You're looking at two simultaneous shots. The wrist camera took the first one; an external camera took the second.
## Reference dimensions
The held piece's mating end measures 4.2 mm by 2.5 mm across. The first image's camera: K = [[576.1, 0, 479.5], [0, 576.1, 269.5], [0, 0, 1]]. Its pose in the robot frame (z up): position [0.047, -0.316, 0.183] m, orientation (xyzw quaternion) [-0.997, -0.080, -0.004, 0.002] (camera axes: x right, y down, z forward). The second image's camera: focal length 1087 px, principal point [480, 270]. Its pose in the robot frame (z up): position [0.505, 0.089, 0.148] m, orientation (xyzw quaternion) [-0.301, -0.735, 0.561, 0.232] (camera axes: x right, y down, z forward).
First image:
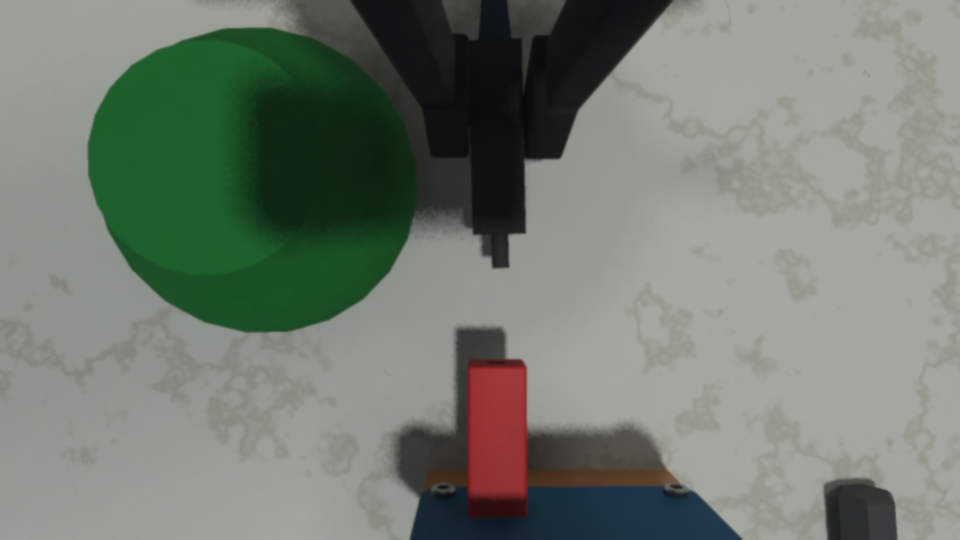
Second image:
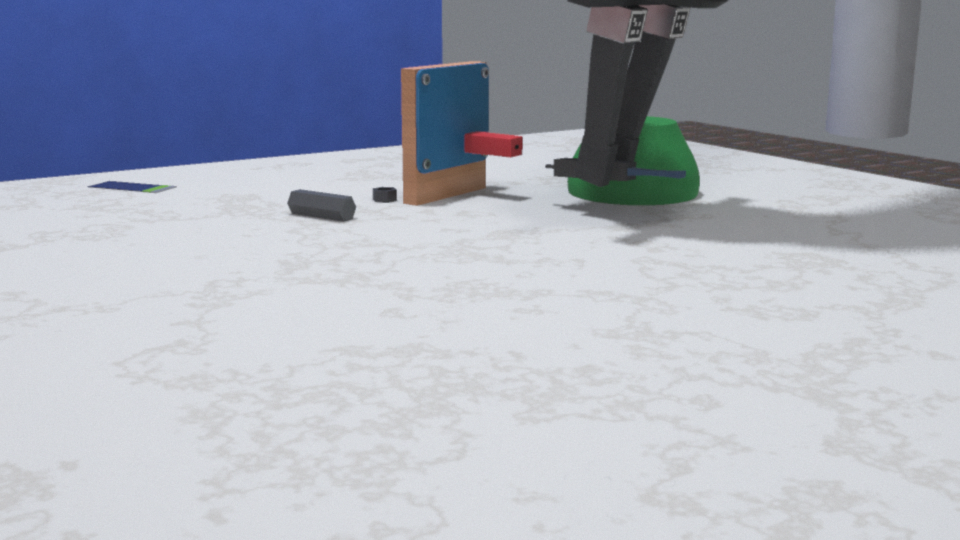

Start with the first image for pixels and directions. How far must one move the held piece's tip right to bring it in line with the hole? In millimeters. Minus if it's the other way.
-0.9
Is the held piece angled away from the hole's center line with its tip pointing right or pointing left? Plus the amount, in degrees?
1 degree right
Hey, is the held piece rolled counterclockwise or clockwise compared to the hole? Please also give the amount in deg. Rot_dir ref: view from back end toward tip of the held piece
4 degrees clockwise
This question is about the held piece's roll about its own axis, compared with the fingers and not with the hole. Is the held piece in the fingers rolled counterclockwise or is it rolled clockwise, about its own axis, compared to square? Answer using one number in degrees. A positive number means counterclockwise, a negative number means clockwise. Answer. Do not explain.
-4
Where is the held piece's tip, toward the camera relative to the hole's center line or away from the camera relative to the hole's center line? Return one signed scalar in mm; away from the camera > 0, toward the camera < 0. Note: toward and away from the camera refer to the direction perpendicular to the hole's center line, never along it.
8.8
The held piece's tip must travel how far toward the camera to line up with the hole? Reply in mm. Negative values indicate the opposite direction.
8.8
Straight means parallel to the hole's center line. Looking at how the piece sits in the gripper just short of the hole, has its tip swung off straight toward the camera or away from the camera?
Its tip has swung 3° away from the camera.
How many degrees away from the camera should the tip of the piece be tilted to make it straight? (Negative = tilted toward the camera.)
-3°
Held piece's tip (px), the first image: [500, 268]
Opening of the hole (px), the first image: [496, 362]
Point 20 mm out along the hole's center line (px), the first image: [496, 273]
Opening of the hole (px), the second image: [516, 146]
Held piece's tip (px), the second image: [546, 166]
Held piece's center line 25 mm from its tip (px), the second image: [585, 168]
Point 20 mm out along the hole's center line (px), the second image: [546, 150]
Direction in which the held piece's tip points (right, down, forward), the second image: [-0.82, -0.11, 0.56]
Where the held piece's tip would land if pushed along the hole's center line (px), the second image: [515, 162]
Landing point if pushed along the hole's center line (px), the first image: [500, 356]
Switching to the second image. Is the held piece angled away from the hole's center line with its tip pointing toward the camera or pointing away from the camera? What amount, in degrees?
1 degree toward
